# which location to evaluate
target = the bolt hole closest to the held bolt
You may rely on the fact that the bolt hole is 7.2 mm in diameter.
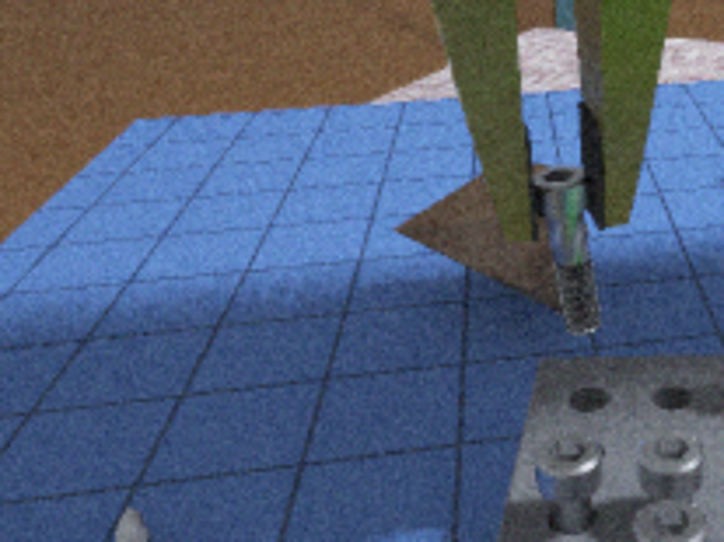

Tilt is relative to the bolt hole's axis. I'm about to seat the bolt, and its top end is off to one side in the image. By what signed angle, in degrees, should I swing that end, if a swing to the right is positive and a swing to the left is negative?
5°
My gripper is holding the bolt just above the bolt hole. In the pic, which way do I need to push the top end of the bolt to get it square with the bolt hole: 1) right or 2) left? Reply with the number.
1
